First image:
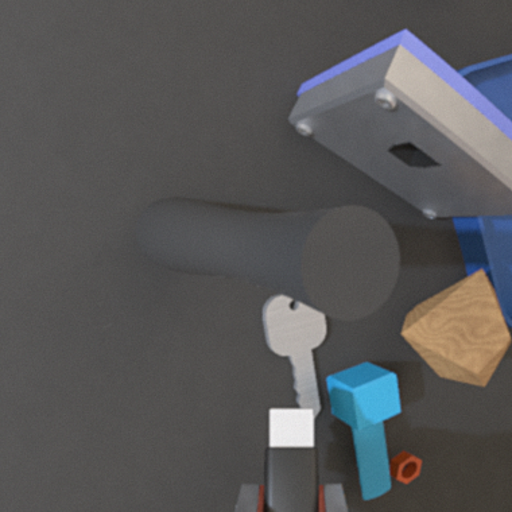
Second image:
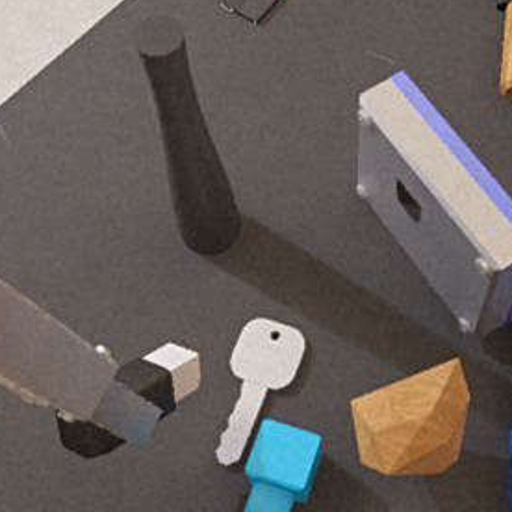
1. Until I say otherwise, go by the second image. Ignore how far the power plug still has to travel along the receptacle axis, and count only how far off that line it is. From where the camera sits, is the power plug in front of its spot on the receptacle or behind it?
behind

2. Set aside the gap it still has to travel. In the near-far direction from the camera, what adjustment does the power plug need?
Move it nearer the camera.

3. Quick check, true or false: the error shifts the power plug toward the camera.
False

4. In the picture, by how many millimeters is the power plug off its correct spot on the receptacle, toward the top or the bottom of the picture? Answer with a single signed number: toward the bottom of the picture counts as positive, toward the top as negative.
+8.4 mm

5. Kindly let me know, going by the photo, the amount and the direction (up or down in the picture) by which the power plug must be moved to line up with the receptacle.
Up, 8.4 mm

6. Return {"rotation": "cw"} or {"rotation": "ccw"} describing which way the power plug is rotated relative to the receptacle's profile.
{"rotation": "ccw"}

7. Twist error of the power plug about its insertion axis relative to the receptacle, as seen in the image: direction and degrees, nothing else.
counterclockwise 32°

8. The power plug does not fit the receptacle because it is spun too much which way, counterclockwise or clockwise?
counterclockwise

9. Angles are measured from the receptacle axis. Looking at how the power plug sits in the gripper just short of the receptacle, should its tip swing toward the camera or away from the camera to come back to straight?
Its tip should swing 32° toward the camera.

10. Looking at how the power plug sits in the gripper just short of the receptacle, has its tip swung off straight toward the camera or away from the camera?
Its tip has swung 32° away from the camera.

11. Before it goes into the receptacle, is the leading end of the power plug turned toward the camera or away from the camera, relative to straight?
away
